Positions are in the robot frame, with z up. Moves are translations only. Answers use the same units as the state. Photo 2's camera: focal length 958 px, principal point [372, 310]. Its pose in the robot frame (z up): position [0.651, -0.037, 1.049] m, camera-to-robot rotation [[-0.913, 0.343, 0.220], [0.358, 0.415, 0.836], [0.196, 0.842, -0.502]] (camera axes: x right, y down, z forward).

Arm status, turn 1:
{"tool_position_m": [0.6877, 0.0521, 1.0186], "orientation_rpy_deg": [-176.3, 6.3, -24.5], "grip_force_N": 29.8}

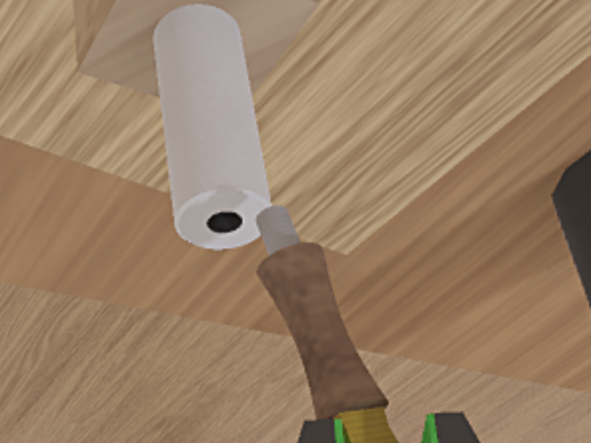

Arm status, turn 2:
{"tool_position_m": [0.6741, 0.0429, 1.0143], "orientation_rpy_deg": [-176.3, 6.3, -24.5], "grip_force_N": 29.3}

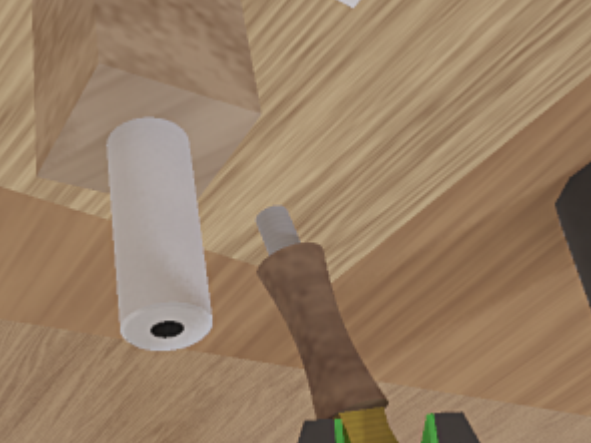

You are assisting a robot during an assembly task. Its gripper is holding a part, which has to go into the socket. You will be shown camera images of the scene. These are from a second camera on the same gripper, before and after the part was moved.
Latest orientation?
[-176.3, 6.3, -24.5]
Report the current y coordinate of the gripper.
0.0429
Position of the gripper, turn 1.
[0.6877, 0.0521, 1.0186]
